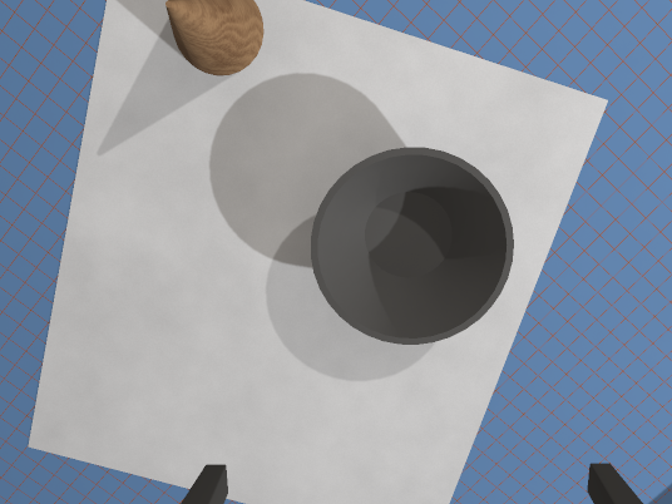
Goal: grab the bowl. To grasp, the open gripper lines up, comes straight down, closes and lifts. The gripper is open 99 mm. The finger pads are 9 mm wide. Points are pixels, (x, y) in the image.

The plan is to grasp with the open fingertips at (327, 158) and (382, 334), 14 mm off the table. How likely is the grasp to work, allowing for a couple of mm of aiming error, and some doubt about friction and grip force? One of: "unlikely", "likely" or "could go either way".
unlikely
